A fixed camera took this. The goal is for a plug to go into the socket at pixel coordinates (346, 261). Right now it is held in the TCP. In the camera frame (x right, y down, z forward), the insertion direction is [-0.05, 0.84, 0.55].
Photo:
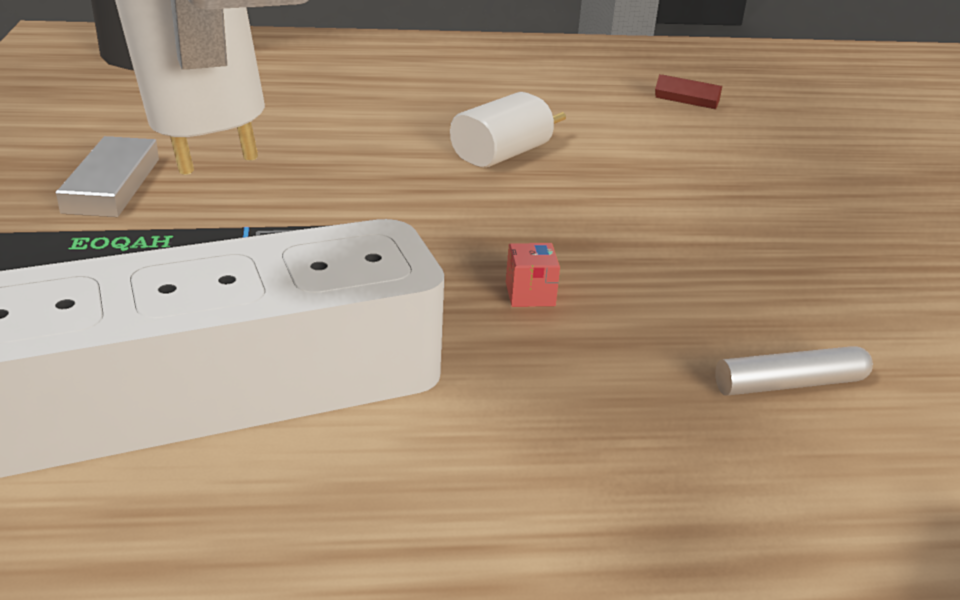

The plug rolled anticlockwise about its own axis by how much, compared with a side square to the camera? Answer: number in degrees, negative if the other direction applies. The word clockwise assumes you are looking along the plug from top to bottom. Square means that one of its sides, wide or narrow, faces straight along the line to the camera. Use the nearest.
4
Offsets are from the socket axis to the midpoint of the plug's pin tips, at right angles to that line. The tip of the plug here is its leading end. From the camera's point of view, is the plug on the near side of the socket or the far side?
The near side.
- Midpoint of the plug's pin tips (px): (219, 165)
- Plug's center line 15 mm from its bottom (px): (208, 118)
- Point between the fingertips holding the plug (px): (192, 40)
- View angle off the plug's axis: 64 degrees
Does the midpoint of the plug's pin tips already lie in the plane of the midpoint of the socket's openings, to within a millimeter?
No
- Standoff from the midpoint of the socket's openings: 45.2 mm
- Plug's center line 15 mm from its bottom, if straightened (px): (214, 117)
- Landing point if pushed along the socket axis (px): (232, 293)
